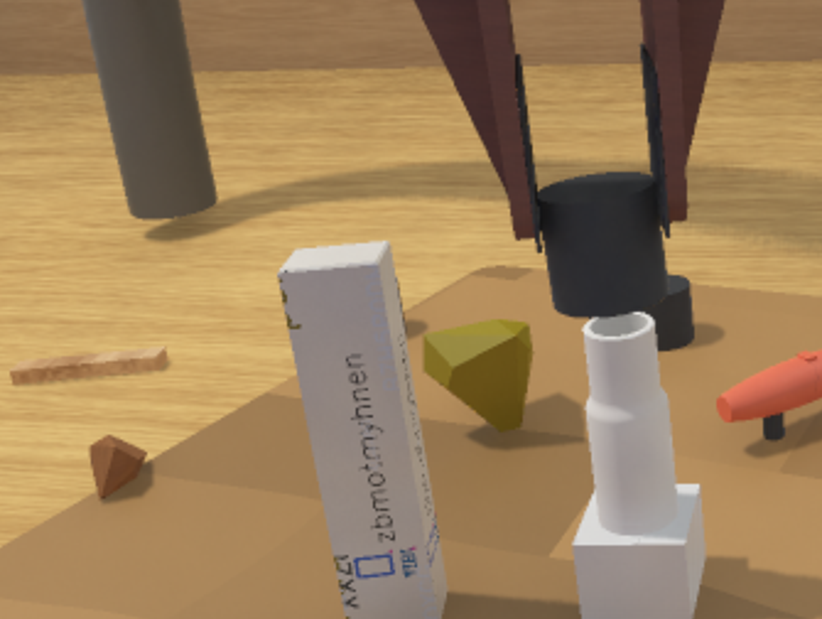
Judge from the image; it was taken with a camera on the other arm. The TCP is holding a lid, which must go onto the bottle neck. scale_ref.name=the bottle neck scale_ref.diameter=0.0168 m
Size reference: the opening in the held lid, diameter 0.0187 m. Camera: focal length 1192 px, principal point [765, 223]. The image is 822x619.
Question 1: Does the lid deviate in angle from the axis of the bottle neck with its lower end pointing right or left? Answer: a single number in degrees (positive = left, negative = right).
-2
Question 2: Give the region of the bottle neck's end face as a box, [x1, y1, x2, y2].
[583, 310, 654, 339]
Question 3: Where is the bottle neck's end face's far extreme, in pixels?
[617, 311]
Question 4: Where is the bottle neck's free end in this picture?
[618, 324]
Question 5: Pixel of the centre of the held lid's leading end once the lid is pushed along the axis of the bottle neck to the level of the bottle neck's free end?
[624, 413]
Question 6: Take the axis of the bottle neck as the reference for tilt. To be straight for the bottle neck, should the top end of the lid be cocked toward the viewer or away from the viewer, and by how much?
Toward the viewer, 2°
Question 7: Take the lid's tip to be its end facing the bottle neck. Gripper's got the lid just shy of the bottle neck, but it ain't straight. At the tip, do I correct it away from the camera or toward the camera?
Away
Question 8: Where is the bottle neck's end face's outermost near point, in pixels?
[620, 338]
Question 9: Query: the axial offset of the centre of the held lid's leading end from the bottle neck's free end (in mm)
25 mm
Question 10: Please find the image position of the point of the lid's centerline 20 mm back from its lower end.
[597, 198]
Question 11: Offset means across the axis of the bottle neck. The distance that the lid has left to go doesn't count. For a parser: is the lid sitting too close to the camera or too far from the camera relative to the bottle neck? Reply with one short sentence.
It is too close to the camera.
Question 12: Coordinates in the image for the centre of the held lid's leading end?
[611, 298]
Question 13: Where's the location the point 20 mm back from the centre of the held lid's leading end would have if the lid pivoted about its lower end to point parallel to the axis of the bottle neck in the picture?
[601, 199]
